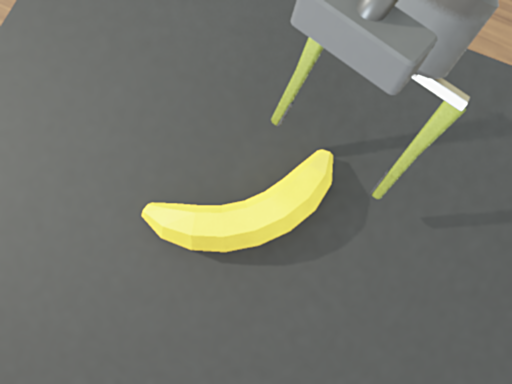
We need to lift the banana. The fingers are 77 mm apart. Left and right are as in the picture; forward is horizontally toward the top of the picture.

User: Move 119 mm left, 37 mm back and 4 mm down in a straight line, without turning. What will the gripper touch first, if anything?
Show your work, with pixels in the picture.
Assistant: Path of the gripper's tip: (324, 159) to (149, 213)
Height above the table: 25 mm to 21 mm
After 55 mm, a finger hits the banana at (293, 216).
Answer: The banana
